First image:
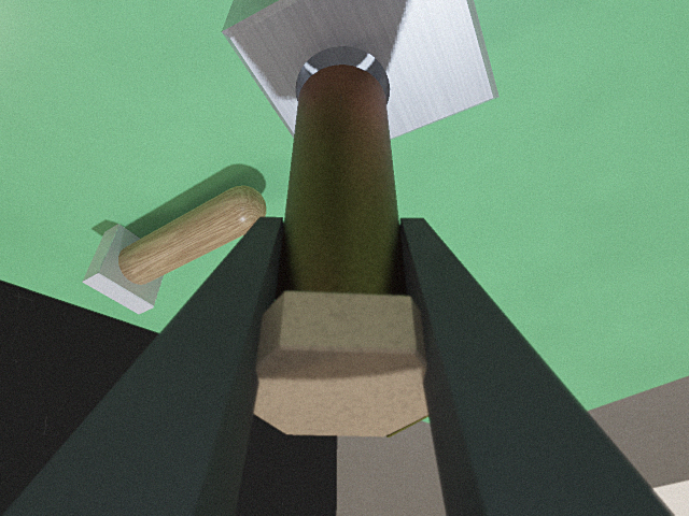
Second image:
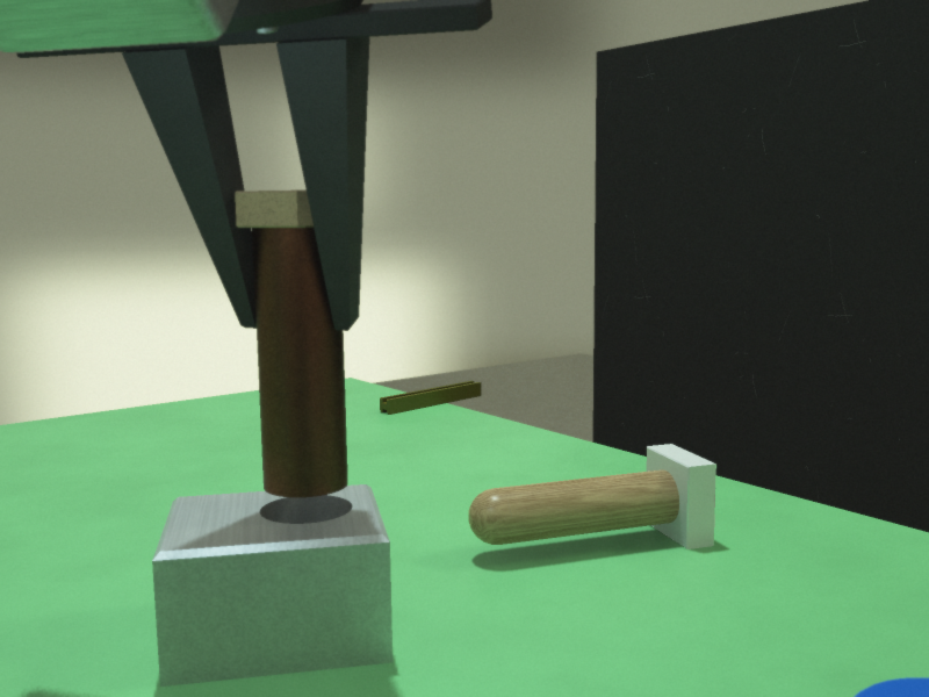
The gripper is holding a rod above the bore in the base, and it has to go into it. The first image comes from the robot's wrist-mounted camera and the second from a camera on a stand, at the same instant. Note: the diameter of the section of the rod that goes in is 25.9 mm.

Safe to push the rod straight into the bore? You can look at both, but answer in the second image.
Yes. It's lined up and straight, so slide it straight in.
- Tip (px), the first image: [342, 107]
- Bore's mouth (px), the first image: [342, 92]
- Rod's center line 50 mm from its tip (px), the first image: [341, 230]
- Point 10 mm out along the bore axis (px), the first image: [342, 111]
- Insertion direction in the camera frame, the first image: [0.00, -0.76, 0.65]
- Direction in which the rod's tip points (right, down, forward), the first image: [0.00, -0.76, 0.65]
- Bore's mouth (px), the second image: [306, 508]
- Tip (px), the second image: [306, 484]
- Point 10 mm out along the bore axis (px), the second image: [305, 477]
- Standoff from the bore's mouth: 7.5 mm
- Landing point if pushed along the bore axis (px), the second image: [307, 508]
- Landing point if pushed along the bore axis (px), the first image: [342, 93]

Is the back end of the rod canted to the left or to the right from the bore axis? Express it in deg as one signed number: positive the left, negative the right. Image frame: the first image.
0

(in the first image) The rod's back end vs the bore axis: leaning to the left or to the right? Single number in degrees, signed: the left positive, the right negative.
0
